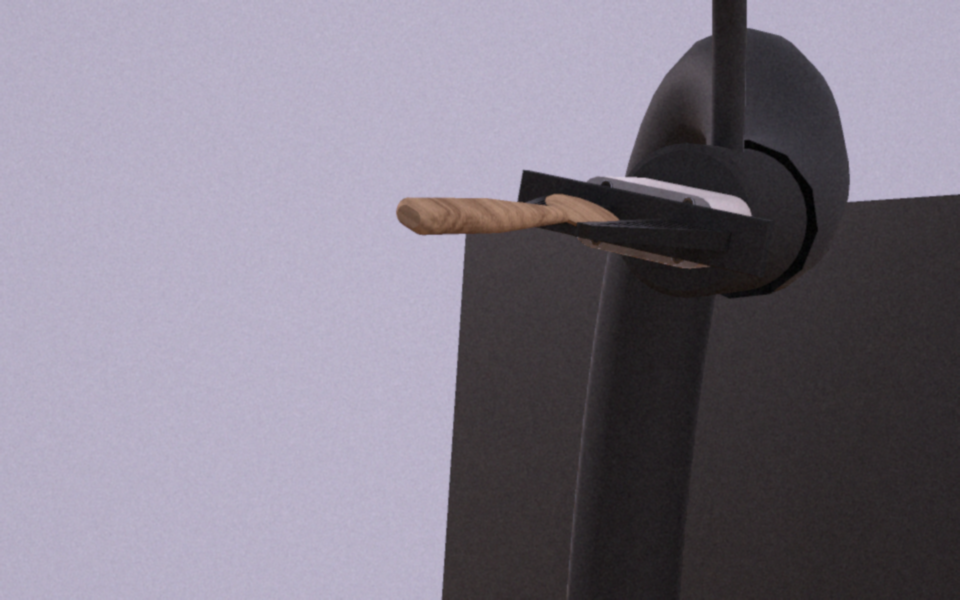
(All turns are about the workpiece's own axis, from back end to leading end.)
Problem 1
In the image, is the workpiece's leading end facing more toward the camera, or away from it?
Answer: Toward
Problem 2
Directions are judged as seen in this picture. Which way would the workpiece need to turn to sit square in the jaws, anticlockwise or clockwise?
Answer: Anticlockwise
